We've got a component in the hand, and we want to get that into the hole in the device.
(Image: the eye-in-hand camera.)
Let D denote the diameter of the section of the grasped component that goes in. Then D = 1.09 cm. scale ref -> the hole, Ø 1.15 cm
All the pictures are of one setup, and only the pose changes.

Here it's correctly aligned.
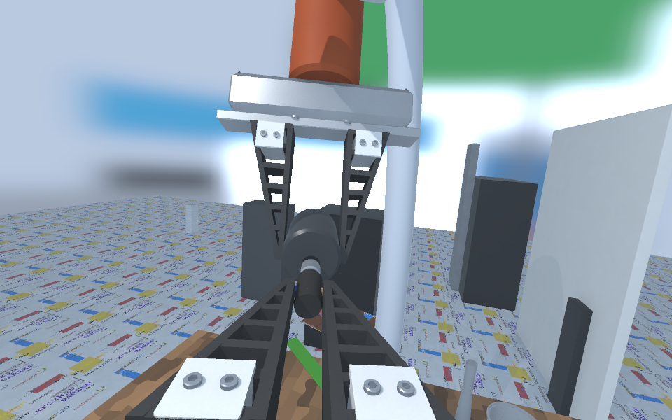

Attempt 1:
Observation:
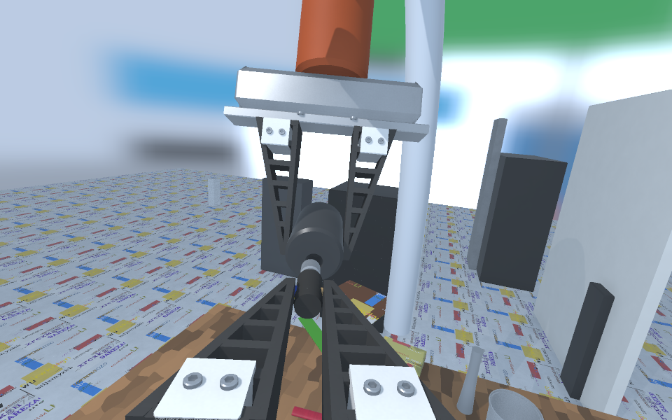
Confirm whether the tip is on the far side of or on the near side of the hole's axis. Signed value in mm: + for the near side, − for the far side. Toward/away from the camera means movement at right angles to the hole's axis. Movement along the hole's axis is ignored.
1.0

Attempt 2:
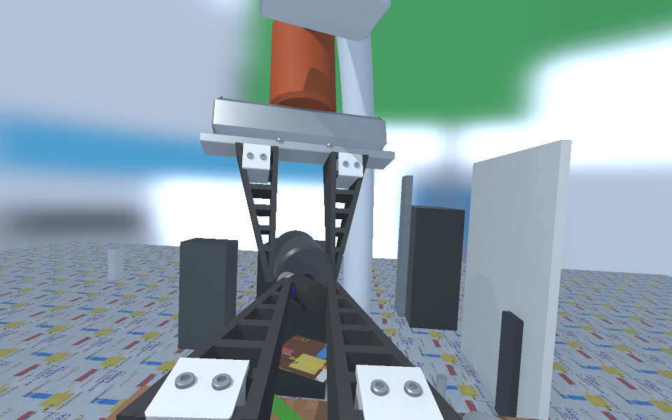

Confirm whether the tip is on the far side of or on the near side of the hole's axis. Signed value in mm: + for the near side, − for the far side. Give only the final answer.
6.7

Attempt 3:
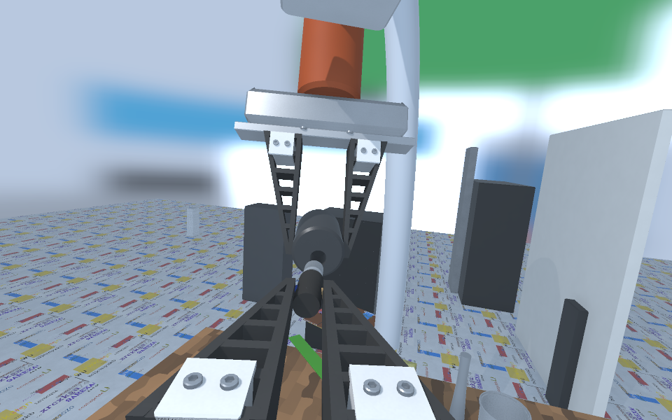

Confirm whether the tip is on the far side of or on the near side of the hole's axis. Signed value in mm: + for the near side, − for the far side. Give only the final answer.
4.1

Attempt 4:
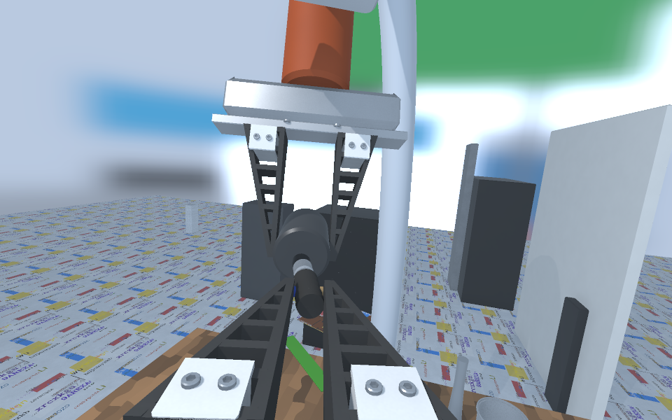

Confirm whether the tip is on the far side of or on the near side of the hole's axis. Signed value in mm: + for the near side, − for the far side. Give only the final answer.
2.3
